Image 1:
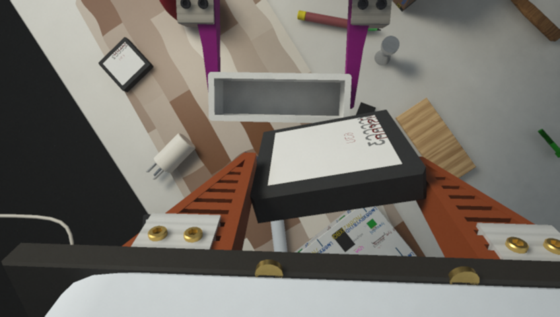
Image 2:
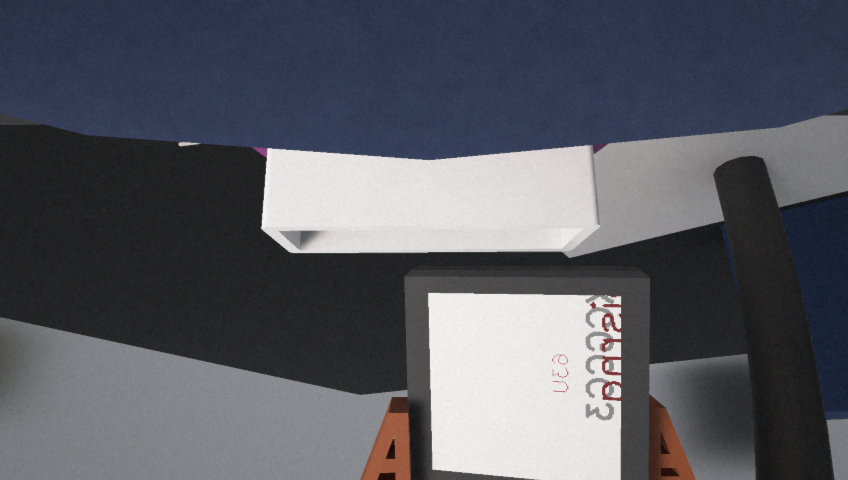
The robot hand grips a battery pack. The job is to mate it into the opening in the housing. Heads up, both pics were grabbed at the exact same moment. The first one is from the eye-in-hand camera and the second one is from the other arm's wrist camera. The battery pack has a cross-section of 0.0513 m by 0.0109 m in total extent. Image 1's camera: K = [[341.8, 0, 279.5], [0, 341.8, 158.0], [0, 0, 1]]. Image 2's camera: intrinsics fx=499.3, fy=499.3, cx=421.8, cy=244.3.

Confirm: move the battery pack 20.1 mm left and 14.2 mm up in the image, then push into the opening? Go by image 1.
Not yet. Swing the battery pack's rear end 18 deg up in the image, pivoting on its leading end. Roll it 12 deg clockwise, as seen from its rear end. Then make that move, and slide it straight in.
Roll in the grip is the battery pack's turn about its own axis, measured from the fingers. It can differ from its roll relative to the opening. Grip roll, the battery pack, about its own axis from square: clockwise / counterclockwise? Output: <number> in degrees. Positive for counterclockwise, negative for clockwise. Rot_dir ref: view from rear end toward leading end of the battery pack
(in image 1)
12
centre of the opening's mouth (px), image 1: (278, 97)
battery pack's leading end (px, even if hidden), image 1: (325, 131)
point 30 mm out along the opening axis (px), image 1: (272, 96)
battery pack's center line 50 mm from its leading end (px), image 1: (337, 197)
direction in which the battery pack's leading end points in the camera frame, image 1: [0.05, -0.46, 0.89]
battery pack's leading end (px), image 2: (521, 268)
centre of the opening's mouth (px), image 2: (430, 240)
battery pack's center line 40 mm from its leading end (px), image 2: (523, 441)
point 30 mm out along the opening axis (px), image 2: (431, 397)
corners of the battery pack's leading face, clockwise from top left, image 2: (411, 270), (419, 265), (634, 266), (642, 270)
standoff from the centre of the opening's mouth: 3.0 mm
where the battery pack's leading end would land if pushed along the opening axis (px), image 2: (520, 254)
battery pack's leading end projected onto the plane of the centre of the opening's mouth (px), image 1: (324, 131)
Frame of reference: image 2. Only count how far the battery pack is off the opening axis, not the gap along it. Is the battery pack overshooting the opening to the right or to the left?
right
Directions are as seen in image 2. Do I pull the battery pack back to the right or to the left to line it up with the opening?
left
